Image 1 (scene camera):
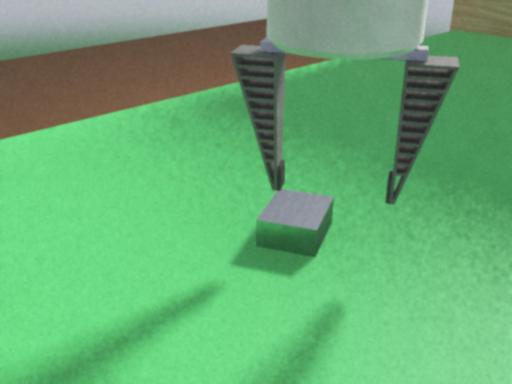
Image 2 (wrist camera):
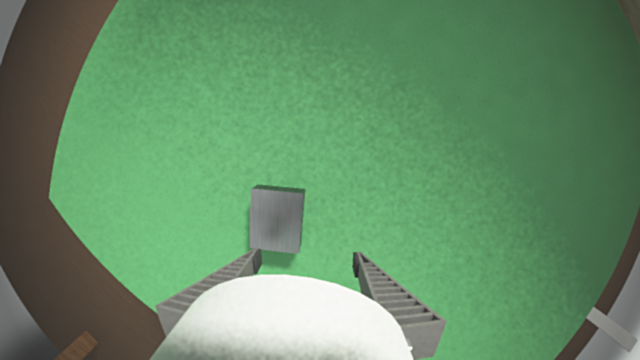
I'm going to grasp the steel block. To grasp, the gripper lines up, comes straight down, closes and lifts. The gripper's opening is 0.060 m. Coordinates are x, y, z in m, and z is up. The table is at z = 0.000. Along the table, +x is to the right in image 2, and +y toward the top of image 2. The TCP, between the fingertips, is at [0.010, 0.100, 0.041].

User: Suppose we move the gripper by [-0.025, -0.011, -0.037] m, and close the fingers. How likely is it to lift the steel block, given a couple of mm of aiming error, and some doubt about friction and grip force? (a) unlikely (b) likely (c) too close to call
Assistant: a

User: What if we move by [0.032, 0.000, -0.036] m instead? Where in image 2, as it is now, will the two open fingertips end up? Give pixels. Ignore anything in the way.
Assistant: [311, 237] and [386, 238]

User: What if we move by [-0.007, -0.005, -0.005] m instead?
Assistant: [254, 259] and [341, 263]

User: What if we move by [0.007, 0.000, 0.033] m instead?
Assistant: [261, 282] and [372, 285]
